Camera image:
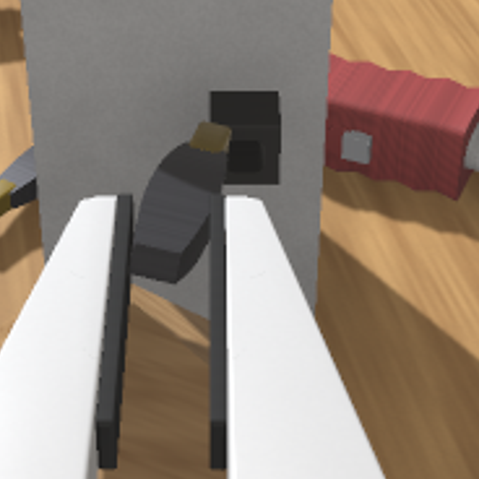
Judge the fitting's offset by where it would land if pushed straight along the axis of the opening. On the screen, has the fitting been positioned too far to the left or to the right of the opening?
It has been positioned too far to the left.
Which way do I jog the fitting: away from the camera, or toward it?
away
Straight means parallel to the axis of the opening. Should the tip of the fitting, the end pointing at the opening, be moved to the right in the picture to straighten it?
No
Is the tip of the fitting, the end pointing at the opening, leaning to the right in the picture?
Yes
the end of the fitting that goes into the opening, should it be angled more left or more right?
left
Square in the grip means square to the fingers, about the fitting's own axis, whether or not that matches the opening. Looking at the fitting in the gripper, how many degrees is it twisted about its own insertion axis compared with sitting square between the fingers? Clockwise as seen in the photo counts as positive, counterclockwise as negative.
11°
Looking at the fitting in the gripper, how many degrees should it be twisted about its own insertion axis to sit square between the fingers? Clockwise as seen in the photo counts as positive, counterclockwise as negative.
-11°
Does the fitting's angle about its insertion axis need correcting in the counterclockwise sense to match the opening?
Yes.
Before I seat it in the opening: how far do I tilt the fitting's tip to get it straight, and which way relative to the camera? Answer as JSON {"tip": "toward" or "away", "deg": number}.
{"tip": "toward", "deg": 15}
